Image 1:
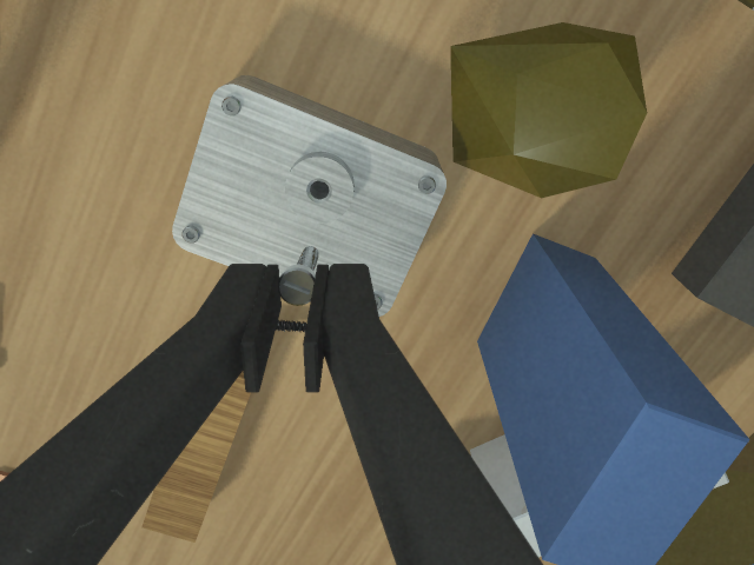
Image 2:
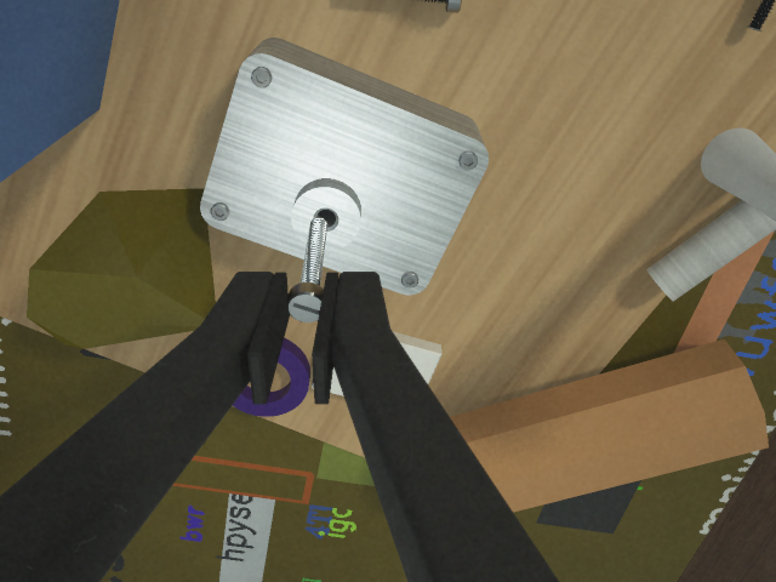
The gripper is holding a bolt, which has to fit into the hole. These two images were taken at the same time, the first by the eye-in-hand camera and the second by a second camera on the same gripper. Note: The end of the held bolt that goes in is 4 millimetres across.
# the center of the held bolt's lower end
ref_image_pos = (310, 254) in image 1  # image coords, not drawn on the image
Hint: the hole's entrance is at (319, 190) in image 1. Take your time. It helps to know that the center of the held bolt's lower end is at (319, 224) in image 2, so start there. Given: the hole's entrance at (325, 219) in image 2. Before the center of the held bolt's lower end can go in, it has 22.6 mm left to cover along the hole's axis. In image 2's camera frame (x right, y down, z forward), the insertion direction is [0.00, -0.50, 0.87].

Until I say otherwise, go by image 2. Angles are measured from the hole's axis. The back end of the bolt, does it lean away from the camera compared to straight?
Yes
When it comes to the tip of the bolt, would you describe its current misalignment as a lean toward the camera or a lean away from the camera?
Toward
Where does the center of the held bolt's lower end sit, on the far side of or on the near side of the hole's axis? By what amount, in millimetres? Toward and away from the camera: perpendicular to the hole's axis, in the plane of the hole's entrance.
Near side, 8.9 mm
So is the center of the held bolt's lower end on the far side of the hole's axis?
No
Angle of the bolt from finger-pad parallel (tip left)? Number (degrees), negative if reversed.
0
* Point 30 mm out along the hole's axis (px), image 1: (308, 227)
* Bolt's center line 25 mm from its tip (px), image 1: (299, 281)
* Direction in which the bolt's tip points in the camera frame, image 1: [0.00, -0.26, 0.97]
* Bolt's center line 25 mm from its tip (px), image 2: (308, 294)
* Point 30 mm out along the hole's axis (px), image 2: (315, 275)
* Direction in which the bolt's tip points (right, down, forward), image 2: [0.00, -0.62, 0.78]
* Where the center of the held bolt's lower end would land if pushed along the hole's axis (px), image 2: (326, 186)
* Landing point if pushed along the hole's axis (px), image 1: (318, 223)
